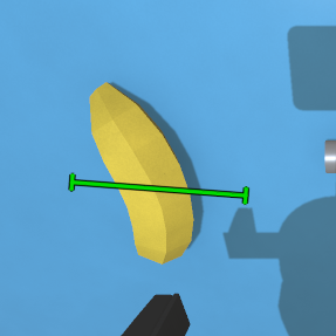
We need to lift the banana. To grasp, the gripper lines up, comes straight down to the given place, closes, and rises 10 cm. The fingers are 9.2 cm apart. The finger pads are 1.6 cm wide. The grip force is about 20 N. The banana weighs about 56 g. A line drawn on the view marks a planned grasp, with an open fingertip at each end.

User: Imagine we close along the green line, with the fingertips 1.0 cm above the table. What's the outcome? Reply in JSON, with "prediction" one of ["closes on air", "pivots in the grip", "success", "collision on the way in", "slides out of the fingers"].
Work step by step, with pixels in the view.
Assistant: Open fingertips: (72, 182) and (245, 195)
Way in: clear.
The fingers overlap it by 2.0 cm from their tips.
Width at the pads: 3.4 cm
Once gripped, the pads press on it head-on.
Weight: about 56 g
Center of mass: (151, 191), 0.4 cm horizontally from the middle of where it's gripped
The pads can hold that.
Answer: {"prediction": "success"}
